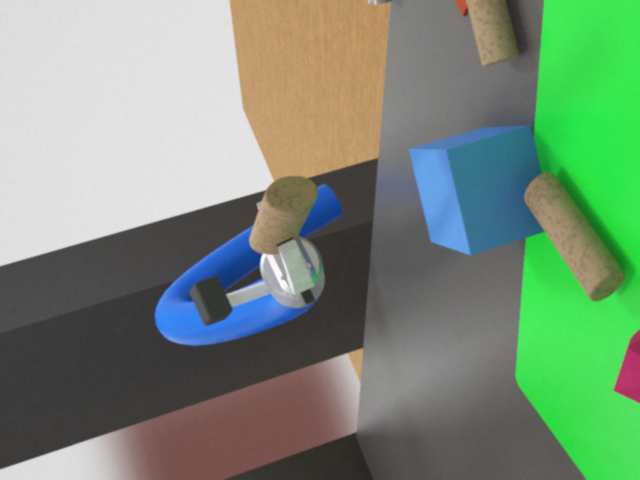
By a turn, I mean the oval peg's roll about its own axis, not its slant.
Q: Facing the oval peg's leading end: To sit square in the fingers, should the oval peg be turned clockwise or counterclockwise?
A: Counterclockwise
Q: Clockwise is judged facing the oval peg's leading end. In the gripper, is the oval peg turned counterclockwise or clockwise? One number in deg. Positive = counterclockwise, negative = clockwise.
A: -10
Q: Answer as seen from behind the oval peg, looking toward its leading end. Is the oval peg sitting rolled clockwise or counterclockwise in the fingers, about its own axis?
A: Counterclockwise
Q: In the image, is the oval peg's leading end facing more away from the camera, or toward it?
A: Toward
